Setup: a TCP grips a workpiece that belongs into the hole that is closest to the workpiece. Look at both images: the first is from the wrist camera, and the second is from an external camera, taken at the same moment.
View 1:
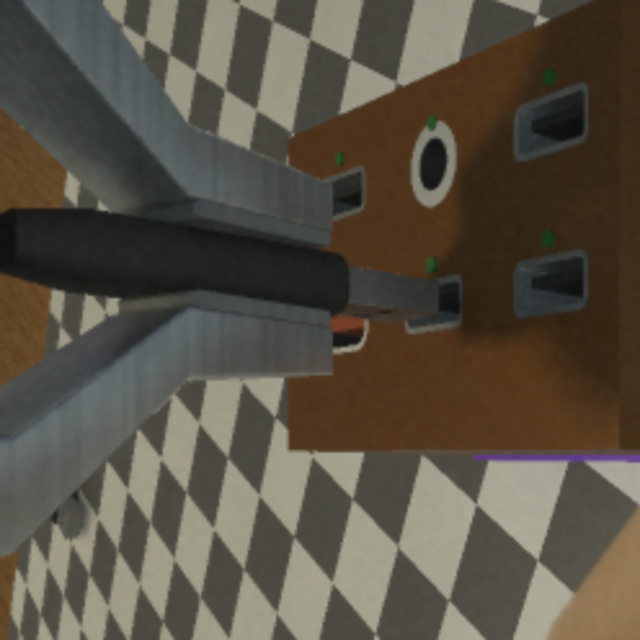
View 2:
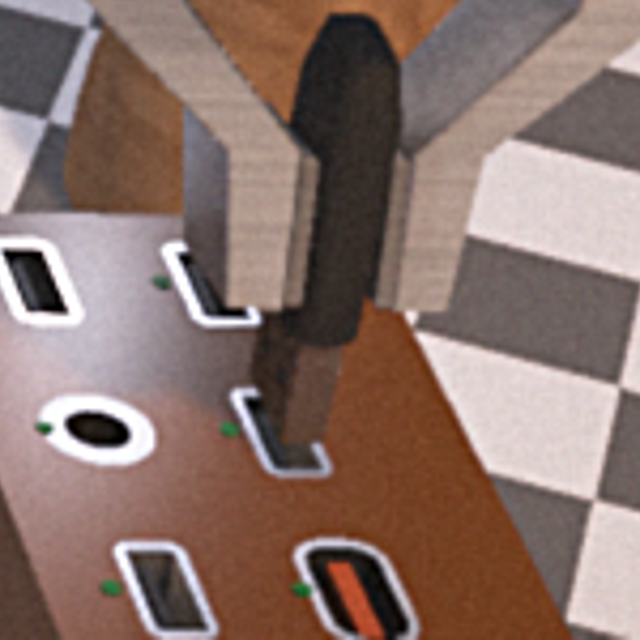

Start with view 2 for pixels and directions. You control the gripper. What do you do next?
It's lined up and straight, so slide it straight in.

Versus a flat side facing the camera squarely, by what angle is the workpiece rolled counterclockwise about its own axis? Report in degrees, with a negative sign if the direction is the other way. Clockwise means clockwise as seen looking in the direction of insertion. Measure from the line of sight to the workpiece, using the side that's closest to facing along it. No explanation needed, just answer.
22.8
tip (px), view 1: [415, 302]
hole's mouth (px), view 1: [433, 305]
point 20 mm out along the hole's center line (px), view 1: [276, 281]
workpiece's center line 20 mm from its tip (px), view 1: [253, 278]
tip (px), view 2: [285, 409]
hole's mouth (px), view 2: [281, 432]
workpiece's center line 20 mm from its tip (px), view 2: [321, 239]
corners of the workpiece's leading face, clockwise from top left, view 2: [247, 374], [290, 374], [324, 445], [280, 445]
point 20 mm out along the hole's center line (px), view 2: [316, 263]
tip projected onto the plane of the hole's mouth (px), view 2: [280, 431]
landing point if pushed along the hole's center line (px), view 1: [434, 305]
